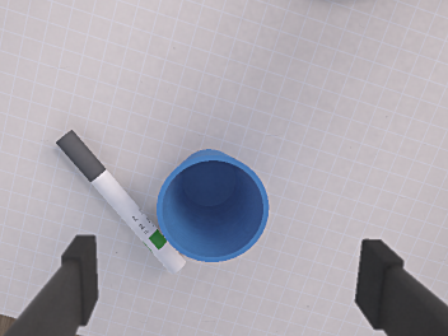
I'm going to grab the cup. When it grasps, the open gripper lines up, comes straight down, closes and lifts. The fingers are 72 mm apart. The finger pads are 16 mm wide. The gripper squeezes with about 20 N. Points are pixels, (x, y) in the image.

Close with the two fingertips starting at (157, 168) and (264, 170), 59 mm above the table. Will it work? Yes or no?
Yes
